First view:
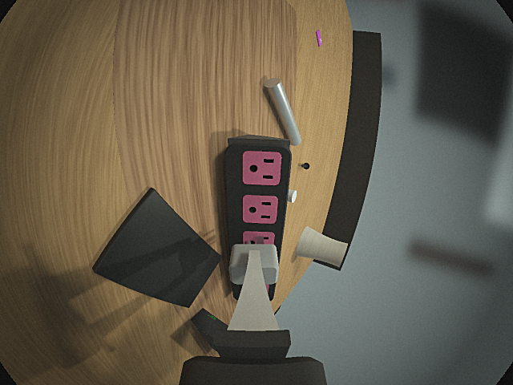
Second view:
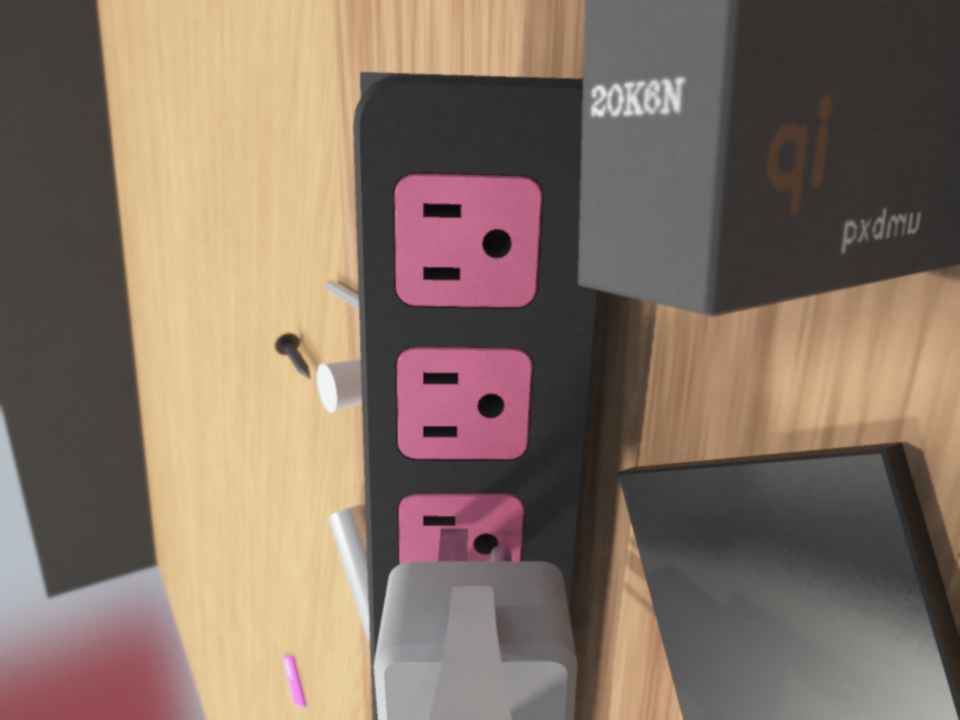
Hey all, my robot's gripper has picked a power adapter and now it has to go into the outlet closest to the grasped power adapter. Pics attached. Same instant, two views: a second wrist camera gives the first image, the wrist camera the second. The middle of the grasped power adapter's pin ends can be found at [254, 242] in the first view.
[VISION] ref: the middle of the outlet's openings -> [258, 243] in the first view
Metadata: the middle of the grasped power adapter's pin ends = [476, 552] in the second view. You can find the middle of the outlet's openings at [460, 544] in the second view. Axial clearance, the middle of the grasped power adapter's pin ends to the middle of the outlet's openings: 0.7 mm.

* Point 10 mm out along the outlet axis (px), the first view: [258, 250]
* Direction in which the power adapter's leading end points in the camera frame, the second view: [0.00, -0.39, 0.92]
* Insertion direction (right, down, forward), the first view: [0.04, -0.42, 0.91]

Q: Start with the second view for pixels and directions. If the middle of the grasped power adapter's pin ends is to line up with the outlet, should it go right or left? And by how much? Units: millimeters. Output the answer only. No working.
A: 3.6 mm left
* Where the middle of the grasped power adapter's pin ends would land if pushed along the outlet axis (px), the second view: [476, 550]

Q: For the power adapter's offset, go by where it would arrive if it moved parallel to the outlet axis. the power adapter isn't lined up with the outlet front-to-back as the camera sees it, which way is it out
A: back, away from the camera

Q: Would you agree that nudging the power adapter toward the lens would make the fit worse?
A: No
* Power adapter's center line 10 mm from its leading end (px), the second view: [476, 581]
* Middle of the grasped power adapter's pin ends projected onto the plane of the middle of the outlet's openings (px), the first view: [254, 241]

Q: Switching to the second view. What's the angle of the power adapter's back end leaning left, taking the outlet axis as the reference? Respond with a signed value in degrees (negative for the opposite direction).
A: 2

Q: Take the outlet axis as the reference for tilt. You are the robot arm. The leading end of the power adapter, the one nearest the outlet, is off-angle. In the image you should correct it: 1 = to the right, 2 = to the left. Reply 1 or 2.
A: 2
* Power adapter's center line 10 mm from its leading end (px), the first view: [254, 248]

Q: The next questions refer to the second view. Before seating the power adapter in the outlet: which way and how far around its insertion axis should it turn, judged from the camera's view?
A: clockwise 2°

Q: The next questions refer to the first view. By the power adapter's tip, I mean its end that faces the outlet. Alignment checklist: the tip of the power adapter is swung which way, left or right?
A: left

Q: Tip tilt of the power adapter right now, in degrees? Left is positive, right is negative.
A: +2°
